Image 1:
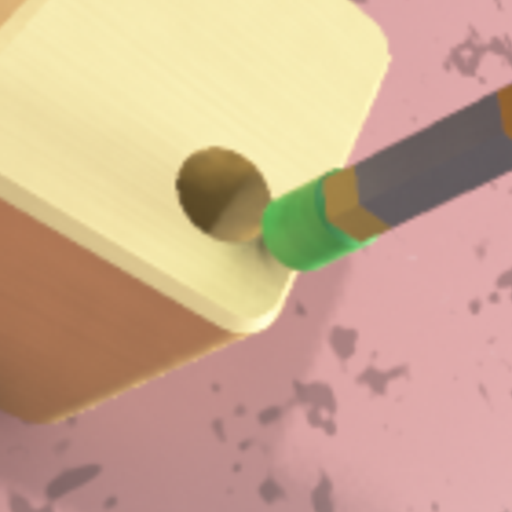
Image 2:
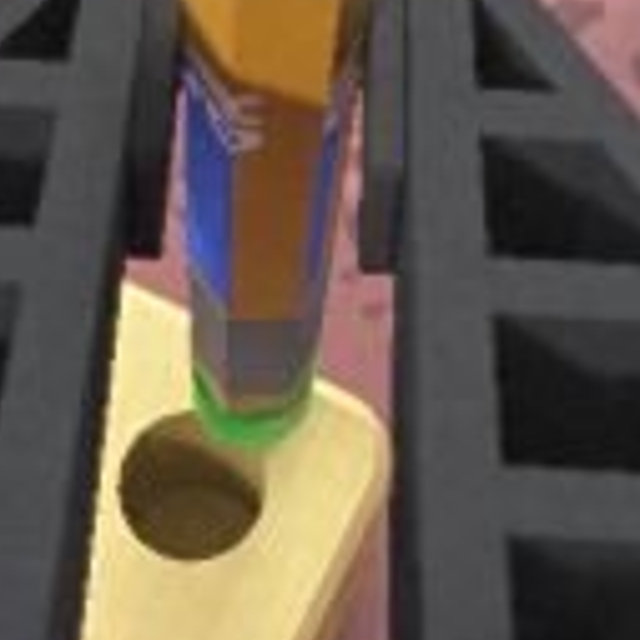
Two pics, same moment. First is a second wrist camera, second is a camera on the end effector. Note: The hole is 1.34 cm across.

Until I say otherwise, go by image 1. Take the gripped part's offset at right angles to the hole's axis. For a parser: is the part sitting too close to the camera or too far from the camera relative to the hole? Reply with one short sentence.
It is too far from the camera.
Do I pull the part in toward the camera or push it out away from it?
Pull it in toward the camera, 3.9 mm.
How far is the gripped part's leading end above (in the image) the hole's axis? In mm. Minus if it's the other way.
-8.8
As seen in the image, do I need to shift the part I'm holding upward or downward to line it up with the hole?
upward
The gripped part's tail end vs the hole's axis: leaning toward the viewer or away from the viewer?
toward
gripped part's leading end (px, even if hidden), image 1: (294, 235)
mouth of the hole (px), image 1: (226, 194)
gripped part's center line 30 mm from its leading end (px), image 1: (459, 152)
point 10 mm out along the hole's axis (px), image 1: (280, 166)
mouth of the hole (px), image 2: (192, 485)
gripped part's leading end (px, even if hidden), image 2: (251, 389)
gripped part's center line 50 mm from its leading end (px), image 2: (262, 222)
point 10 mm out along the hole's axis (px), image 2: (190, 458)
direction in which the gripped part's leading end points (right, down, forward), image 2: [-0.04, 0.47, 0.88]
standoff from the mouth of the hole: 2.2 mm
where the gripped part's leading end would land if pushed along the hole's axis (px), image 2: (251, 395)
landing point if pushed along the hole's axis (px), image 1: (282, 240)
